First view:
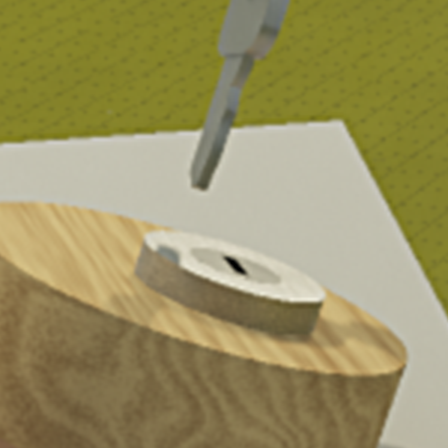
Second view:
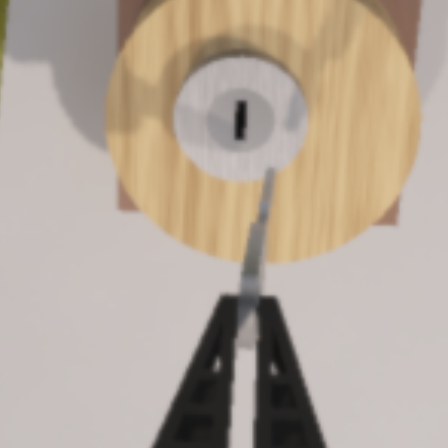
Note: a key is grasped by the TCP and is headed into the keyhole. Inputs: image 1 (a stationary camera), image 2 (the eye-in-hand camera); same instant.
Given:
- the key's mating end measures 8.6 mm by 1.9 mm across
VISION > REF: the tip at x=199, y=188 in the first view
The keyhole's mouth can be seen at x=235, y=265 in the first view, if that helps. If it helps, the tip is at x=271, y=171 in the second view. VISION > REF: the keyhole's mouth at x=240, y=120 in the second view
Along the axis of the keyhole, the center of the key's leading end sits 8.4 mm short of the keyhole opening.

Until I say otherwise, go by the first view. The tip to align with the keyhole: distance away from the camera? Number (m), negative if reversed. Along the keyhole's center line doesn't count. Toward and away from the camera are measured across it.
-0.0049
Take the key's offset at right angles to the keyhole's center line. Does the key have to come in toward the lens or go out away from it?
in
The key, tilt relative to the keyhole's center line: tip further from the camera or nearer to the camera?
nearer
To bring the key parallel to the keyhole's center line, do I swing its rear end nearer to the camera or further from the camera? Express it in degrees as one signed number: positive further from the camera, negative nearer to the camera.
-18
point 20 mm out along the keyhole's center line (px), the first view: x=277, y=140
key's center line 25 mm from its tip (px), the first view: x=249, y=32
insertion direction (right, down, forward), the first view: [-0.31, 0.92, 0.24]
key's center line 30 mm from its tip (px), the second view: x=252, y=284
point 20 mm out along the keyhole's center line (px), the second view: x=236, y=161
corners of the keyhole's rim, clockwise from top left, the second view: x=235, y=100, x=247, y=100, x=245, y=140, x=234, y=140
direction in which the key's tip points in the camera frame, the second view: [0.13, -0.59, 0.80]
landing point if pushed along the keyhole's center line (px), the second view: x=271, y=154
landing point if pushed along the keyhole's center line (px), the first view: x=181, y=240
